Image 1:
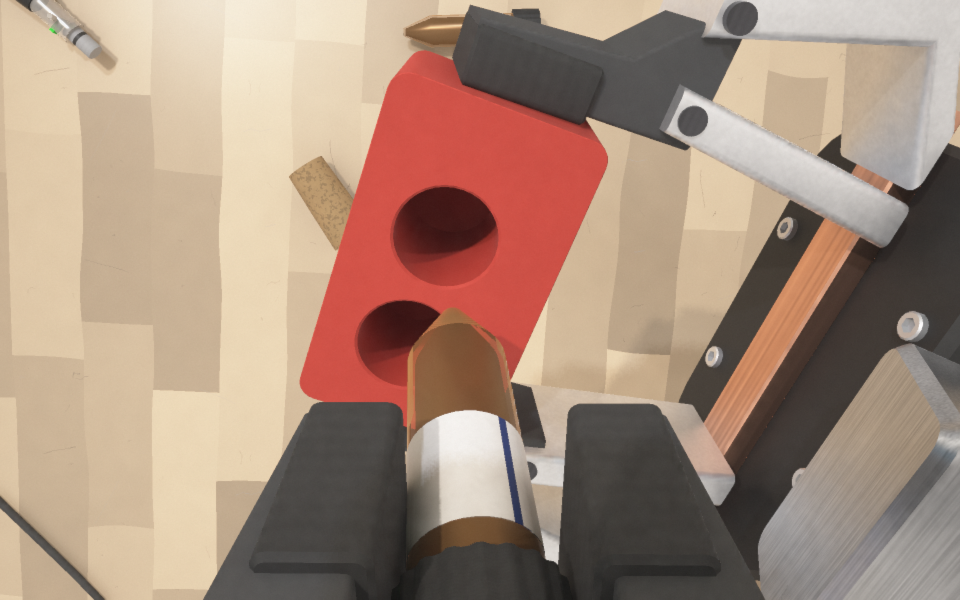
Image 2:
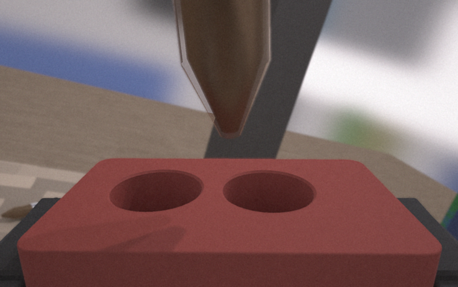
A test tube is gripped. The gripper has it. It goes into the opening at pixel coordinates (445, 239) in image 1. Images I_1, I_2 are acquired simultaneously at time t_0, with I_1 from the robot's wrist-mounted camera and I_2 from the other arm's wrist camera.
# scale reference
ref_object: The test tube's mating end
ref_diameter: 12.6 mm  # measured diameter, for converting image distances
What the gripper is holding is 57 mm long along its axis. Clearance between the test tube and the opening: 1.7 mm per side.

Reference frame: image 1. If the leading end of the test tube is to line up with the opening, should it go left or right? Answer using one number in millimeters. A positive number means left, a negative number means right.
2.4
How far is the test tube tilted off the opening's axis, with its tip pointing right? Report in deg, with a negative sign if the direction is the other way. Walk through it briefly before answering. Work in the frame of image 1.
Tip at (452, 316)
30 mm back along its center line: (466, 469)
If it were straight, that would be at (439, 447)
The difference has a component of 30.3 px right
At about 9.6 px/mm, that's 30.3 / 9.6 = 3.2 mm
Its back end leans asin(3.2 / 30) = 6° that way, so its tip points left
So: -6
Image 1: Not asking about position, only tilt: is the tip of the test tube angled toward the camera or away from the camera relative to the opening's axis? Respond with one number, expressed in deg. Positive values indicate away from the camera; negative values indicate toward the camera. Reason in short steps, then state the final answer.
If it were straight, the test tube would be seen about 27° from end-on
It's seen about 33° from end-on
Its back end leans 33 - 27 = 6° away from the camera, so its tip points toward the camera
So: -6
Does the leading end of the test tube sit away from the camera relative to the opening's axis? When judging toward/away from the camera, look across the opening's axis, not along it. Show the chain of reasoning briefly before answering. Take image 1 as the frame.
Image 1: tip at (452, 316), opening at (445, 239)
Image 2: tip at (230, 134), opening at (267, 188)
Let g be the gap along the axis, d the offset away from image 1's camera, and s the offset to the right in image 1
s ≈ 2.4 mm
In image 1 it looks 10.7 mm out along the axis: 0.35 g + 0.94 d - 0.03 s = 10.7
In image 2 it looks 8.0 mm out along the axis: 0.9 g - 0.14 d - 0.41 s = 8.0
Solving: g = 11.1 mm, d = 7.3 mm
So: yes
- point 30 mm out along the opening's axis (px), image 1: (431, 332)
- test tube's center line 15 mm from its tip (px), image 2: (223, 33)
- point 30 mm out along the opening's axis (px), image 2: (275, 5)
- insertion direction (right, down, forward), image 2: [0.00, 0.95, 0.32]
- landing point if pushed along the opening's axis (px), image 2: (230, 198)
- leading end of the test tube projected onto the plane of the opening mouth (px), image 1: (455, 284)
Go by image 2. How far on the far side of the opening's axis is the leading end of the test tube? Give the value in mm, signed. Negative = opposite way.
-4.3
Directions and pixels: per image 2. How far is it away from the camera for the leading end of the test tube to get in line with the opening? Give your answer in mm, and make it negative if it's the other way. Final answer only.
4.3
